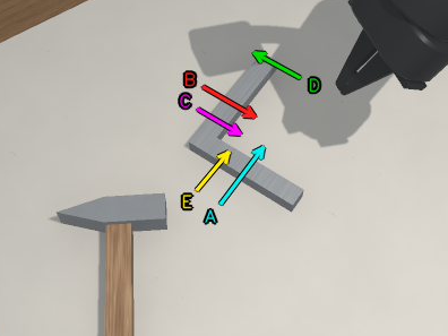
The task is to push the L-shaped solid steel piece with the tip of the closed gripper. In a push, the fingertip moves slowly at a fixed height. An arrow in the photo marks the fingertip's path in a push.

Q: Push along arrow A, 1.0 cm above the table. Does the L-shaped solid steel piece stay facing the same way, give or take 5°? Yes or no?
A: No

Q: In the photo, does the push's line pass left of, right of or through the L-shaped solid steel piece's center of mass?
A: Right of it

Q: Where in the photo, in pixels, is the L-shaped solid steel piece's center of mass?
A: (242, 133)
